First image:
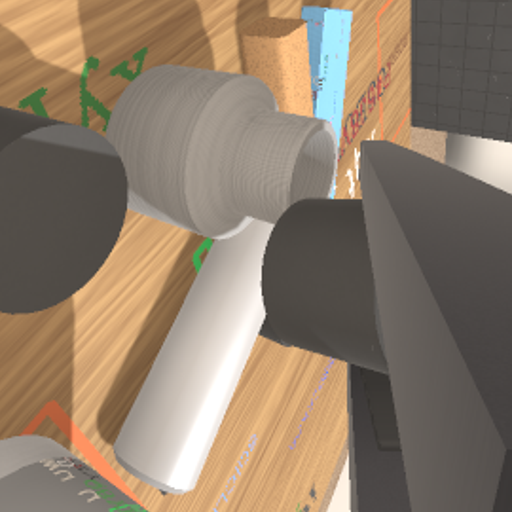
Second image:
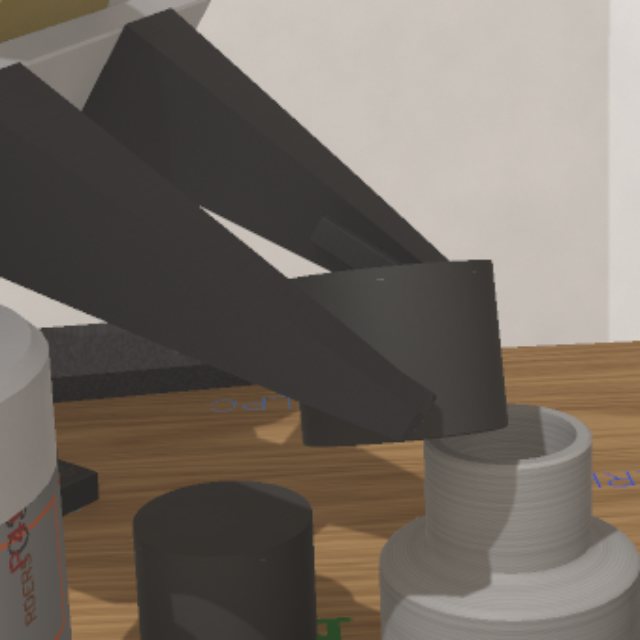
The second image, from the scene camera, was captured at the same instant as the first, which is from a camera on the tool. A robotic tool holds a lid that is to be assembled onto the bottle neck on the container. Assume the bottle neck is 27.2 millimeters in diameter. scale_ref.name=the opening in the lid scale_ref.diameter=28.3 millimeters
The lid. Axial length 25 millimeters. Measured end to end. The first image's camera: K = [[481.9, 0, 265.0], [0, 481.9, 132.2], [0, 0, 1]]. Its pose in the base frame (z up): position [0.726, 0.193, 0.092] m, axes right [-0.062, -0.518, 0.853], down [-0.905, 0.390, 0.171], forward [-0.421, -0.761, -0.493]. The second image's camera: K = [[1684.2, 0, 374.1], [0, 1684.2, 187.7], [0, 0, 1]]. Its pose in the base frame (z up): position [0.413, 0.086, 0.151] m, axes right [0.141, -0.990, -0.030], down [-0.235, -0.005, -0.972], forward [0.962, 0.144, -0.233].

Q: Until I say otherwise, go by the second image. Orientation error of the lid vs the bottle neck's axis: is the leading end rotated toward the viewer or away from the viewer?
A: toward

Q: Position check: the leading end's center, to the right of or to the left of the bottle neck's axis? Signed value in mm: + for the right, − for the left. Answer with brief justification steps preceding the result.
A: Leading end at (405, 435), bottle neck at (507, 433)
Gap along the axis ≈ 5.2 mm
Pushed straight on, it lands at (406, 467)
Its miss has a component of 101.6 px to the left
Scale that way ≈ 6.33 px/mm
Offset = 101.6 / 6.33 = 16.1 mm
Answer: -16.1

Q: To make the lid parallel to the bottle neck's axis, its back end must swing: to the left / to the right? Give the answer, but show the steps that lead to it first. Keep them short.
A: Leading end at (405, 435)
20 mm back along its center line: (393, 305)
If it were straight, that would be at (402, 311)
The difference has a component of 10.2 px to the left
At about 6.54 px/mm, that's 10.2 / 6.54 = 1.6 mm
Its back end leans asin(1.6 / 20) = 5° that way, so its leading end points to the right
Answer: right

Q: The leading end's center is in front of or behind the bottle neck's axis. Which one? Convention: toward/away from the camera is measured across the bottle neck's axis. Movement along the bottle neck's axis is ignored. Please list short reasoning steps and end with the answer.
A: The second image: leading end at (405, 435), bottle neck at (507, 433)
The first image: leading end at (309, 270), bottle neck at (316, 176)
Let g be the gap along the axis, d the offset away from the second image's camera, and s the offset to the right in the second image
s ≈ -16.0 mm
In the second image it looks -0.4 mm out along the axis: 0.93 g + 0.37 d + 0.01 s = -0.4
In the first image it looks 20.6 mm across the axis (down is positive): -0.78 d - 0.63 s = 20.6
Solving: g = 5.1 mm, d = -13.5 mm
Answer: in front

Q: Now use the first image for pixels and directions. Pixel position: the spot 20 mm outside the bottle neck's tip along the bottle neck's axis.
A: (399, 196)

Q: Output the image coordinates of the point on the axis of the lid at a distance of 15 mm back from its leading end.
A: (369, 279)

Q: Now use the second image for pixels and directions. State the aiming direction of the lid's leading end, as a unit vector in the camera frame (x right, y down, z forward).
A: [0.09, 0.99, -0.09]

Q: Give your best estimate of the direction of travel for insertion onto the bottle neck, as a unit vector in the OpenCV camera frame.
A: [0.03, 0.97, 0.23]

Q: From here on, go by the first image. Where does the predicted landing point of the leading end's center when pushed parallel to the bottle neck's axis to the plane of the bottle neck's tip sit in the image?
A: (288, 263)

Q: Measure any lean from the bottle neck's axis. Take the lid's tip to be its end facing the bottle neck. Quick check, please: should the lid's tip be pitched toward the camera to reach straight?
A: Yes

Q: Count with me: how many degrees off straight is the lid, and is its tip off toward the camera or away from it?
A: 16 degrees, away from the camera.
